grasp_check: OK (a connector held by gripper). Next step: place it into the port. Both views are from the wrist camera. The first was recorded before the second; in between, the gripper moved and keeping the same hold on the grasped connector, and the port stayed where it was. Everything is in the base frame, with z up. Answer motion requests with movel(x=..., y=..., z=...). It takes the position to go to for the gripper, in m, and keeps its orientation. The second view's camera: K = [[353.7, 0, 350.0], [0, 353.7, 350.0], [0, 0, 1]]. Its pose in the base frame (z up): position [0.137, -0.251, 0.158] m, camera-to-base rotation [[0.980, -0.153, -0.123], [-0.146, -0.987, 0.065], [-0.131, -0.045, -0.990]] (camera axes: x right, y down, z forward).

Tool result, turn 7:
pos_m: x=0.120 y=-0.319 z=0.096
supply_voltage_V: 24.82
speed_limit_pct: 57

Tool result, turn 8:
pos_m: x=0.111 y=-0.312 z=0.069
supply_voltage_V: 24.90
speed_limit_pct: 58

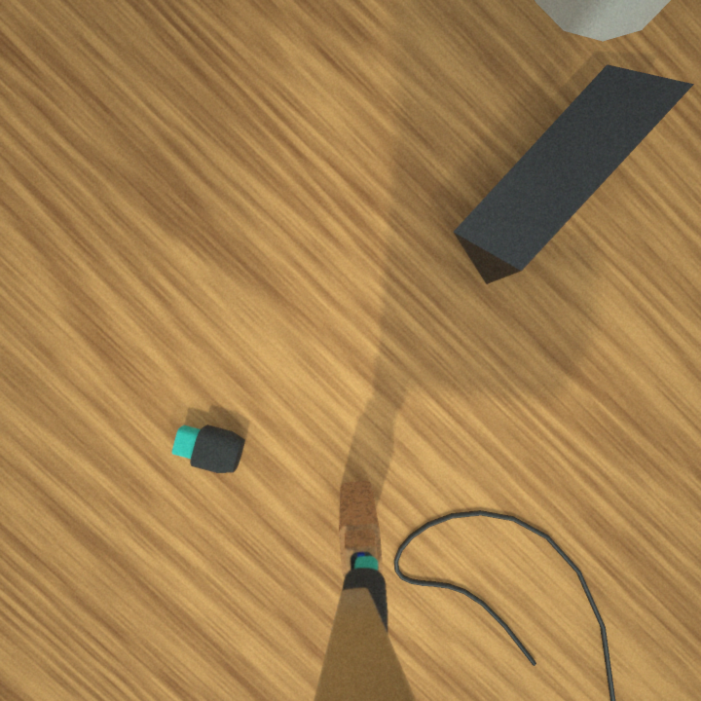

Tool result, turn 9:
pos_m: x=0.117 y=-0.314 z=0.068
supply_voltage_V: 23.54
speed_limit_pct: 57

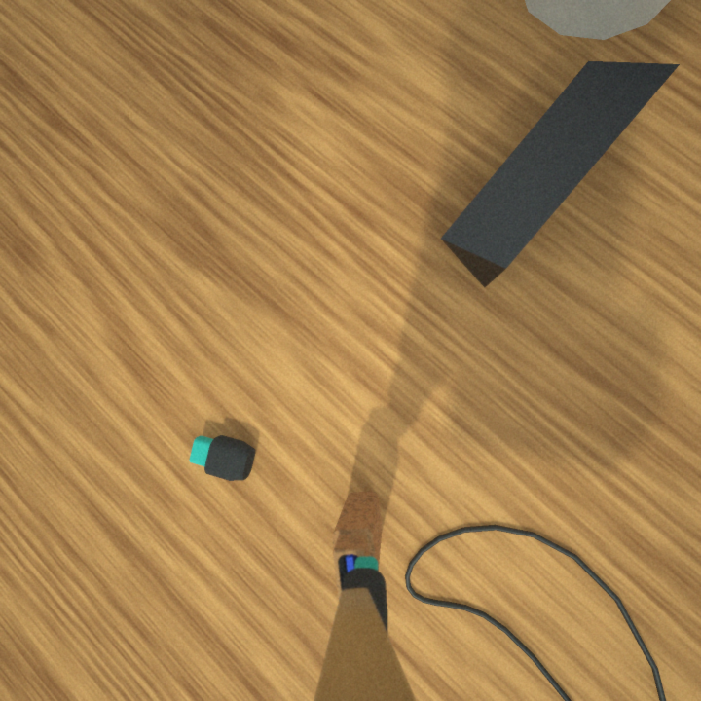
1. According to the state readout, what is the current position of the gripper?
x=0.117 y=-0.314 z=0.068
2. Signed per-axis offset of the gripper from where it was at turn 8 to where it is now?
x=0.006 y=-0.002 z=-0.001
